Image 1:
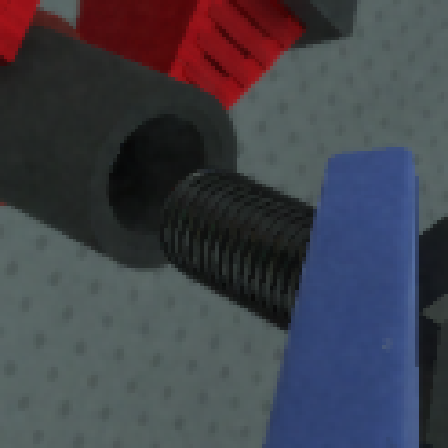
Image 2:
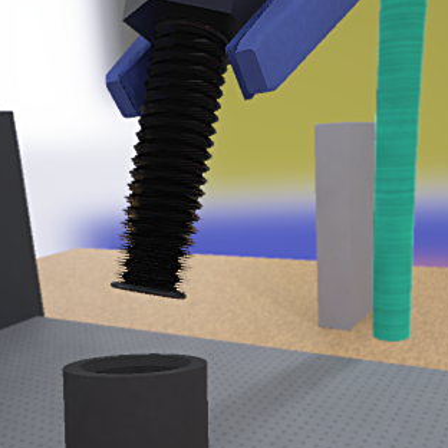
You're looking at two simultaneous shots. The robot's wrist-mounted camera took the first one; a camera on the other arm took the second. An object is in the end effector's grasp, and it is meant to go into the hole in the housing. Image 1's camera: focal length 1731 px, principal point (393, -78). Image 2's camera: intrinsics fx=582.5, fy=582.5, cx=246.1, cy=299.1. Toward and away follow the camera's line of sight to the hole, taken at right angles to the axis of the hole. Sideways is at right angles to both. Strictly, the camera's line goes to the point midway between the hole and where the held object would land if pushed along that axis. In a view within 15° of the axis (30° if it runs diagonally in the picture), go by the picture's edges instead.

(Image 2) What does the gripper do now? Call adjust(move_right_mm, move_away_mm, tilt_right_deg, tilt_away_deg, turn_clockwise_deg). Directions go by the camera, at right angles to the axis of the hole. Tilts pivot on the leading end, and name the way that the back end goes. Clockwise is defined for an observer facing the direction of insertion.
adjust(-1.7, -1.9, -11, -1, 0)
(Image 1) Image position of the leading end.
(205, 220)
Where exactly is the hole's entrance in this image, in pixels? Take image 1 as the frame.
(165, 177)
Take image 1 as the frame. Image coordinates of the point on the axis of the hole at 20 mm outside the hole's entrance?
(315, 247)
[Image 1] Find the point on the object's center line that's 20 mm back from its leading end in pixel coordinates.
(333, 285)
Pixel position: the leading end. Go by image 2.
(148, 293)
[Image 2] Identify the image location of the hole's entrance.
(136, 363)
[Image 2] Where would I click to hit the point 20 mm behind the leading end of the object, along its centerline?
(175, 136)
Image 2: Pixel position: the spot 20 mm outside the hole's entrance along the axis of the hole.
(132, 200)
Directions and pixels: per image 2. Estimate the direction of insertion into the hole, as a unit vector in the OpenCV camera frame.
[0.02, 1.00, 0.05]
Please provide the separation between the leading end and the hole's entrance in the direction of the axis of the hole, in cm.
0.9
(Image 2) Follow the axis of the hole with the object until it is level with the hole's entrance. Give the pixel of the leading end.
(149, 360)
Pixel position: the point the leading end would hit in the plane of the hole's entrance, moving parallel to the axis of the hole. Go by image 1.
(144, 191)
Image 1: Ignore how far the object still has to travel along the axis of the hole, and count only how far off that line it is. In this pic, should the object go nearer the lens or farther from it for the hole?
Farther
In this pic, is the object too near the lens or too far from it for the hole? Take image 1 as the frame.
Too near
